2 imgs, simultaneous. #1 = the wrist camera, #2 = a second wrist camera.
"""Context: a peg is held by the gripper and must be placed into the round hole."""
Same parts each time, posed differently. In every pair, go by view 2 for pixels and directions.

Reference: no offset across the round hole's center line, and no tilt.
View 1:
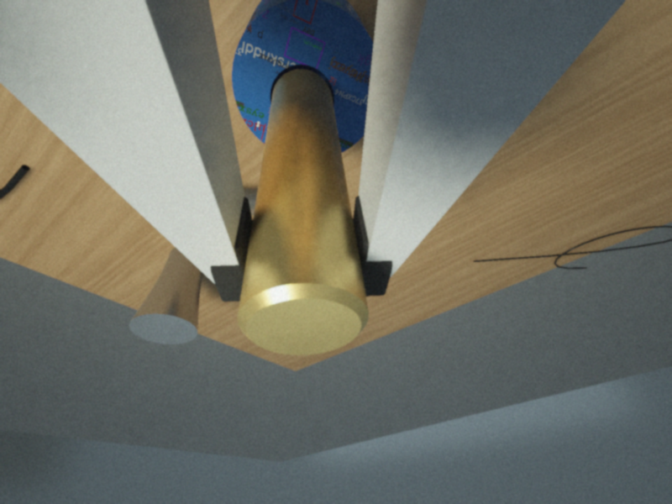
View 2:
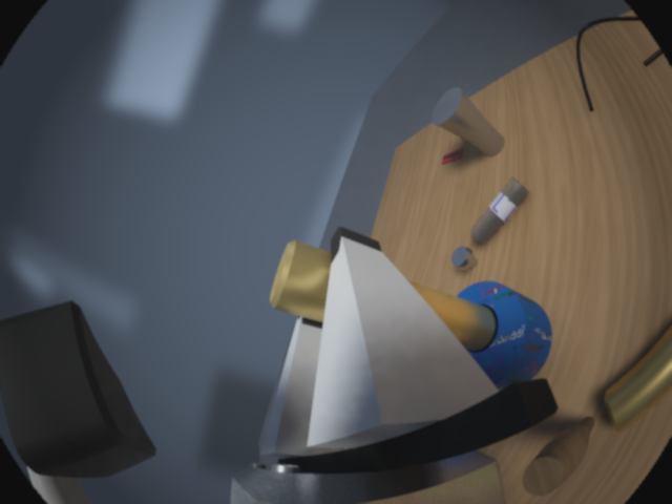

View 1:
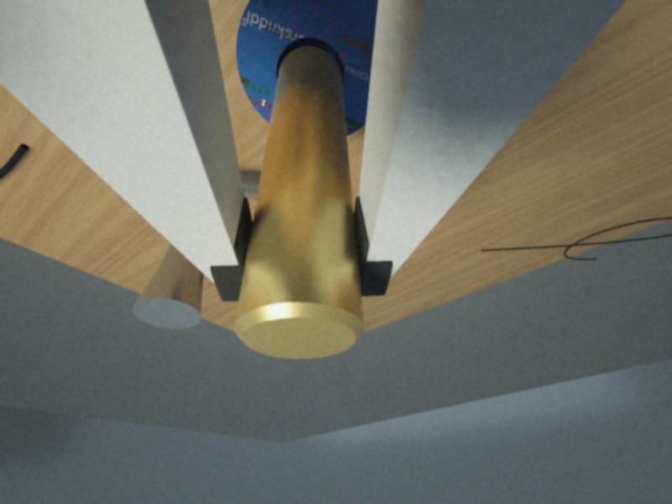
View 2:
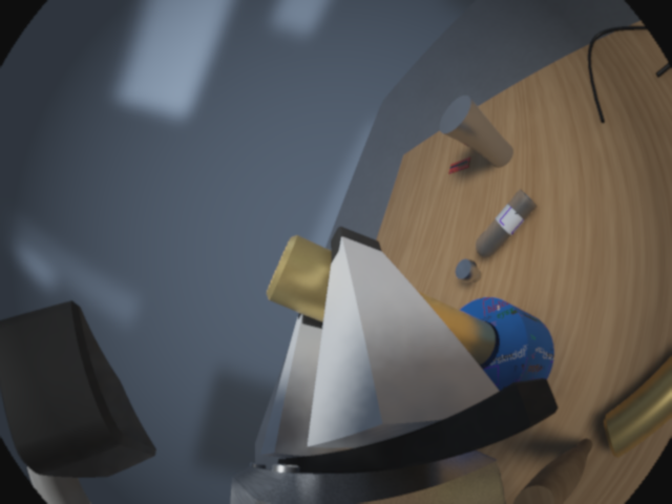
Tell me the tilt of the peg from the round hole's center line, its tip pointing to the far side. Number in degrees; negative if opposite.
-1.4
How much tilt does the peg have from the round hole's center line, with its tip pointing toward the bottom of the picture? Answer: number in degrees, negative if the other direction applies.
+3.4
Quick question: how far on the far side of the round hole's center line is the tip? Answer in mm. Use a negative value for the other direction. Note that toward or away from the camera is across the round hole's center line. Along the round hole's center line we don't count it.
+0.5
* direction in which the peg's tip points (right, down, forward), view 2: [0.89, 0.41, 0.21]
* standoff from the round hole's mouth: 0.9 mm

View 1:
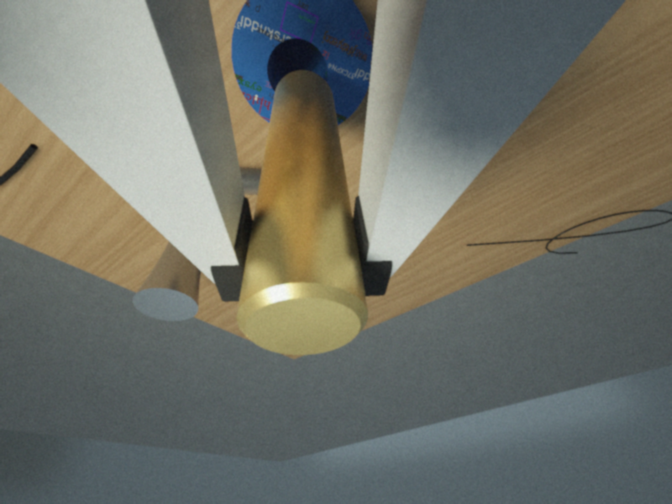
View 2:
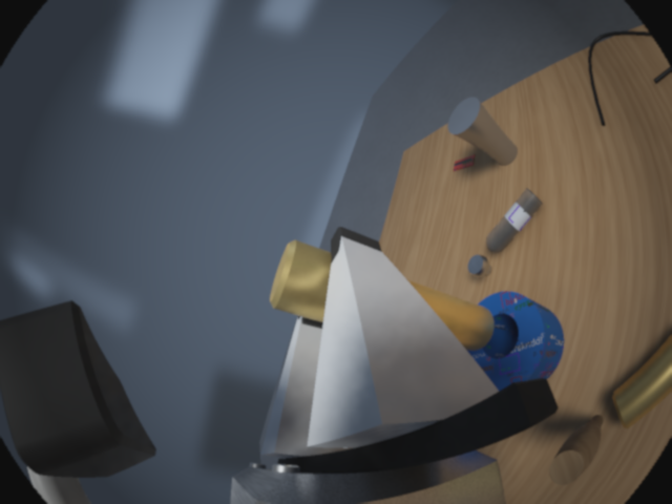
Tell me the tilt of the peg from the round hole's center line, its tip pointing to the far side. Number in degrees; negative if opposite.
+0.3
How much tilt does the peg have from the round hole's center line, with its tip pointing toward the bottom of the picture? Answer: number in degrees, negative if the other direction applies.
+0.3
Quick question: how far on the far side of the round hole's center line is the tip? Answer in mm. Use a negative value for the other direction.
+6.2
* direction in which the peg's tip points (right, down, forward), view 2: [0.90, 0.33, 0.28]
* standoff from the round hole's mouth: 20.6 mm

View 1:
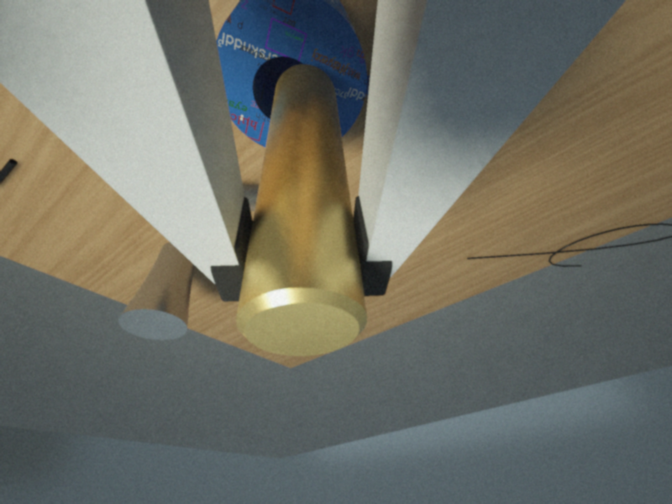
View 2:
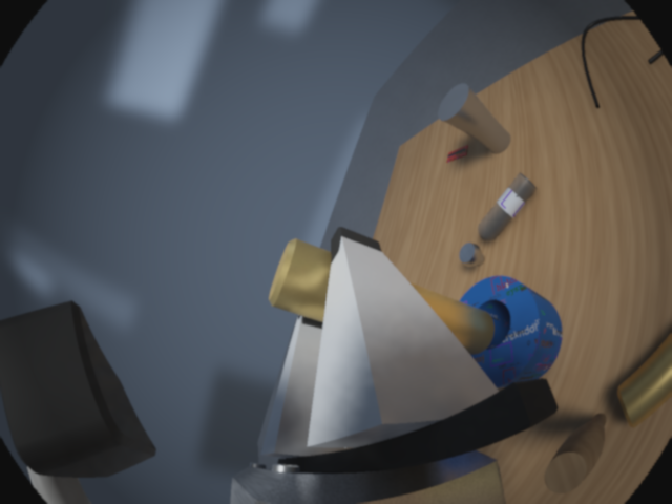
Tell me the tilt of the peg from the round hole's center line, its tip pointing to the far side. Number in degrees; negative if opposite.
-0.3
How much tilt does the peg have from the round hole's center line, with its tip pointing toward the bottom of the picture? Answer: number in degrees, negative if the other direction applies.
+1.1
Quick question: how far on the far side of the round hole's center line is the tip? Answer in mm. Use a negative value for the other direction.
+6.7
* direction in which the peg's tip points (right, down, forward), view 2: [0.90, 0.35, 0.26]
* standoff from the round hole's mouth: 1.8 mm

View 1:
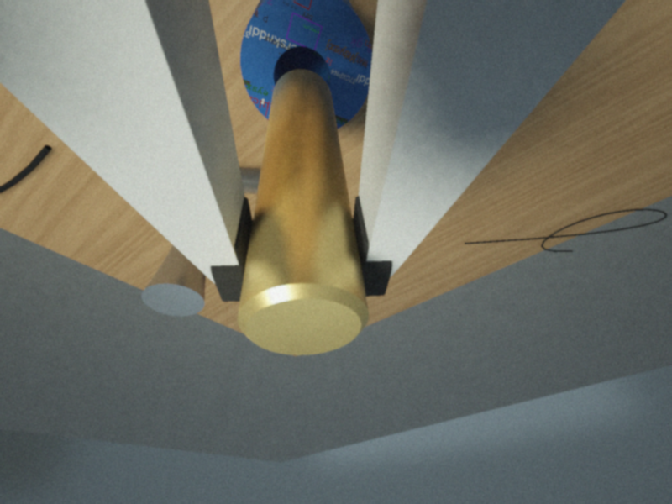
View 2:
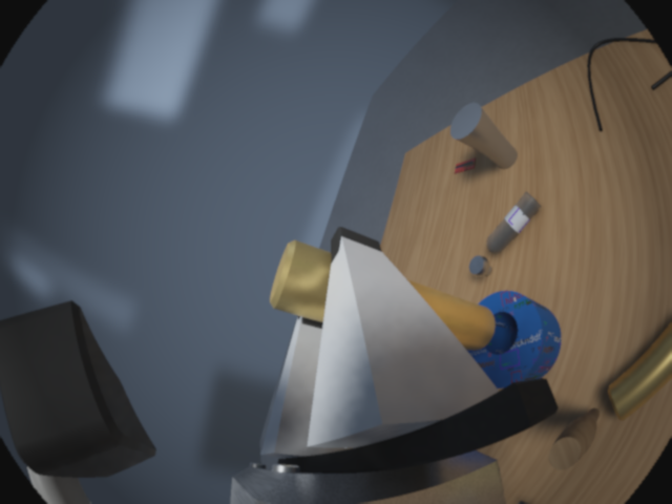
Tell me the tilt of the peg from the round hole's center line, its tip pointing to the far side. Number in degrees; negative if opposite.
-0.2
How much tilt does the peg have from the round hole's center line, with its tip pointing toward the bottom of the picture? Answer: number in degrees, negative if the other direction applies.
+0.2
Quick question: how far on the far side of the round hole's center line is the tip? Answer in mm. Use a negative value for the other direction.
+0.1
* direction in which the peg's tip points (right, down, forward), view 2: [0.91, 0.32, 0.27]
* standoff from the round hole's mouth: 29.1 mm

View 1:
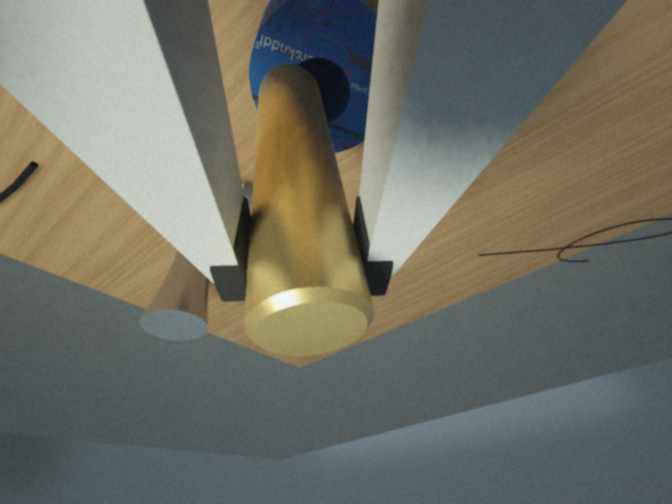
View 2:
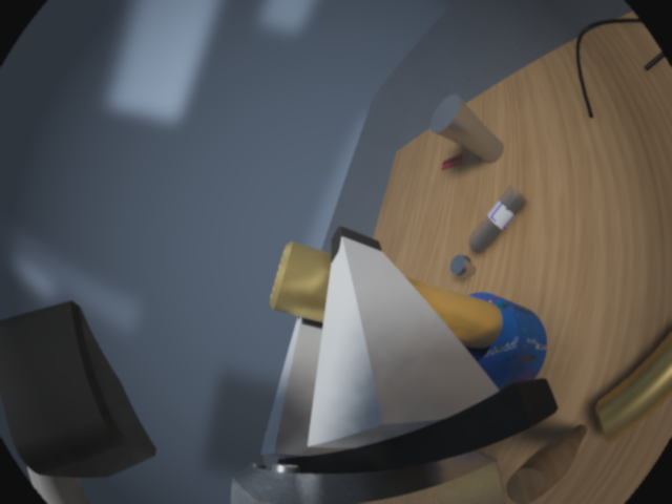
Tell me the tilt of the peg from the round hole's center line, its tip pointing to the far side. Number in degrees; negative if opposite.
-2.6
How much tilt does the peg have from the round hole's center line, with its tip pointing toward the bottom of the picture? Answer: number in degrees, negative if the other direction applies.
-1.2
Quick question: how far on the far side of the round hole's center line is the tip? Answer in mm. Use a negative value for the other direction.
-9.9
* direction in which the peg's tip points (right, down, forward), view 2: [0.93, 0.29, 0.22]
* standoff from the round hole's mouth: 3.1 mm
